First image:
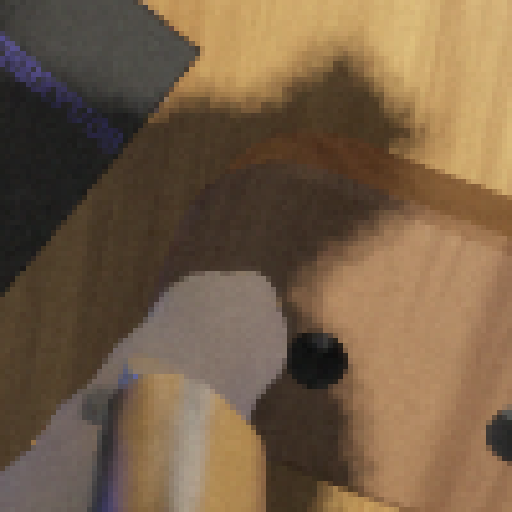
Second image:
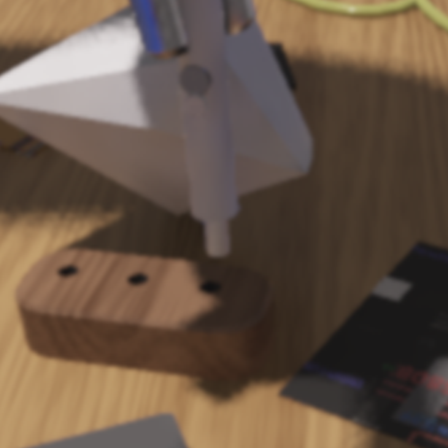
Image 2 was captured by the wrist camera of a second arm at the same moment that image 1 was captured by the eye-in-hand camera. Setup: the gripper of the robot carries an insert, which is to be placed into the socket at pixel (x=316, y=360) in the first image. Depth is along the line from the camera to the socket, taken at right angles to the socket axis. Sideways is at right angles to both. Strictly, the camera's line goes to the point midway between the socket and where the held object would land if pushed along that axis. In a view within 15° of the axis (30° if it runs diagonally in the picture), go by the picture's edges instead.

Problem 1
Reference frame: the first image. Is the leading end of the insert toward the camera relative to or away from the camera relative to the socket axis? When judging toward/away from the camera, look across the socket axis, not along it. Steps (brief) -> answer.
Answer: The first image: tip at (246, 300), socket at (316, 360)
The second image: tip at (218, 250), socket at (209, 287)
Let g be the gap along the axis, d the offset away from the first image's camera, and s the offset to the right in the first image
s ≈ -8.0 mm
In the first image it looks -1.4 mm out along the axis: 0.34 g + 0.94 d + 0.05 s = -1.4
In the second image it looks 8.4 mm out along the axis: 0.82 g + 0.48 d + 0.3 s = 8.4
Solving: g = 17.5 mm, d = -7.4 mm
Answer: toward
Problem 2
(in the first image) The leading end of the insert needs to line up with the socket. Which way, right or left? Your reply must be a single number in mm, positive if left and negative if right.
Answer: -8.0
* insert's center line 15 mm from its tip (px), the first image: (207, 352)
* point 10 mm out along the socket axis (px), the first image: (296, 392)
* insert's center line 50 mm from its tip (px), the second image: (199, 44)
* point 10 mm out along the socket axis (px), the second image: (206, 254)
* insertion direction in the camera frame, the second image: [0.02, 0.75, 0.66]
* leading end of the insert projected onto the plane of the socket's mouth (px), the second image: (223, 310)
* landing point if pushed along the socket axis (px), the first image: (285, 251)
